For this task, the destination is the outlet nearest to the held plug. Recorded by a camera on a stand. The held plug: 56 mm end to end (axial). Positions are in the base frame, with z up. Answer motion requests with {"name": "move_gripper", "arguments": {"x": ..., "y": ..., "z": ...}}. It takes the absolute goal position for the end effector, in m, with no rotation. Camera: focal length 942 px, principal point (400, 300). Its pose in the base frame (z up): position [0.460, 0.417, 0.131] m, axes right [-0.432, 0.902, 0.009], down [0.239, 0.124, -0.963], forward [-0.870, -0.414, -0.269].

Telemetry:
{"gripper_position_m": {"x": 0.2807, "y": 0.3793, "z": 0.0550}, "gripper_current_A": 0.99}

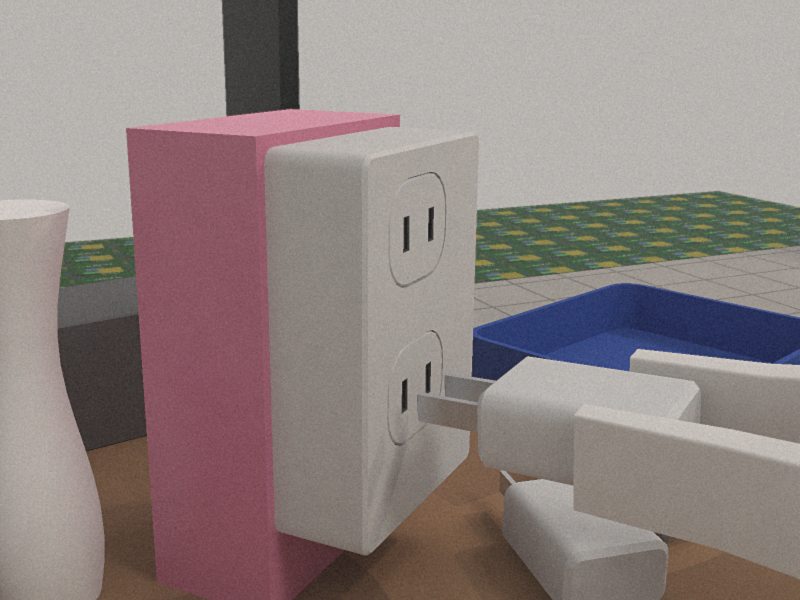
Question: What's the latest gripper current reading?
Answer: 0.99 A
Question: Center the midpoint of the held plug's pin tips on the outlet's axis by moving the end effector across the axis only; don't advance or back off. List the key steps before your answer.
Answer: Now at {"x": 0.2807, "y": 0.3793, "z": 0.0550}
Move by {"x": -0.0038, "y": 0.0001, "z": -0.0001}
x: 0.2807 - 0.0038 = 0.2769
y: 0.3793 + 0.0001 = 0.3794
z: 0.0550 - 0.0001 = 0.0549
=> {"name": "move_gripper", "arguments": {"x": 0.2769, "y": 0.3794, "z": 0.0549}}
